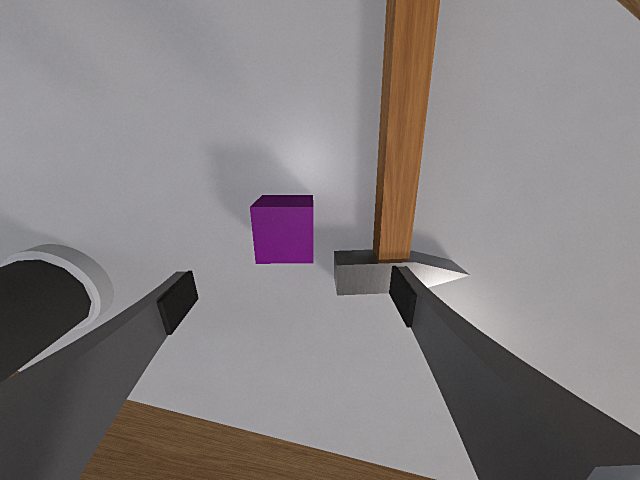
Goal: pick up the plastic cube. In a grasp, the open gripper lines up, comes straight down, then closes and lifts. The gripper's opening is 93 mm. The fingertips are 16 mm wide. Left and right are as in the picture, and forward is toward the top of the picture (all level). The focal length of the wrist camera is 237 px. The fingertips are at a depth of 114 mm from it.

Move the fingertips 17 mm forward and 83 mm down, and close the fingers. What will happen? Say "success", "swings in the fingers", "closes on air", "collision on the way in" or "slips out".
success

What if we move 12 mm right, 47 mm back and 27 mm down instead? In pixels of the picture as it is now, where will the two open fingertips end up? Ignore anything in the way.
(247, 323) and (388, 319)

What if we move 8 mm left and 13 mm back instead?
(184, 307) and (371, 301)

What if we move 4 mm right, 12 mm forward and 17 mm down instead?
(214, 247) and (390, 243)

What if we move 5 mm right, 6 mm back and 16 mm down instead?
(221, 277) and (389, 273)

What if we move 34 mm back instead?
(208, 339) and (383, 334)

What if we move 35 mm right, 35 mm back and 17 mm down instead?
(279, 318) and (432, 313)

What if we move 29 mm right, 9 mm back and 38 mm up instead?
(235, 365) and (500, 356)
